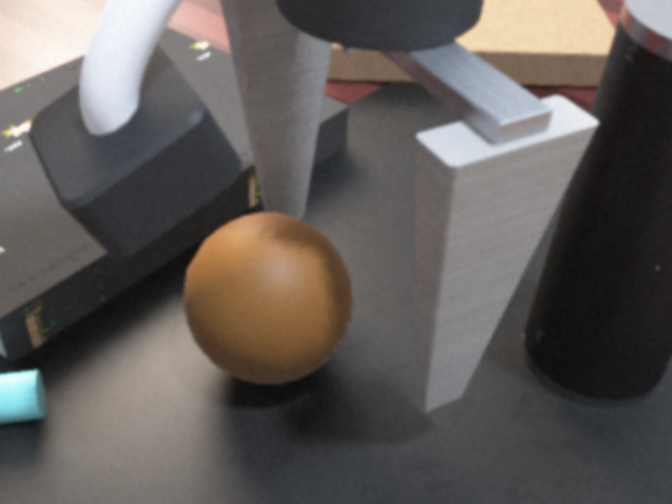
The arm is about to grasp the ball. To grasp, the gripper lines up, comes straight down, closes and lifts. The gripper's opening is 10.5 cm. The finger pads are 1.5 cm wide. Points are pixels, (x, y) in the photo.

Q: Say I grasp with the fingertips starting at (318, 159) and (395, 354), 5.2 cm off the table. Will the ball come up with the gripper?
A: No.
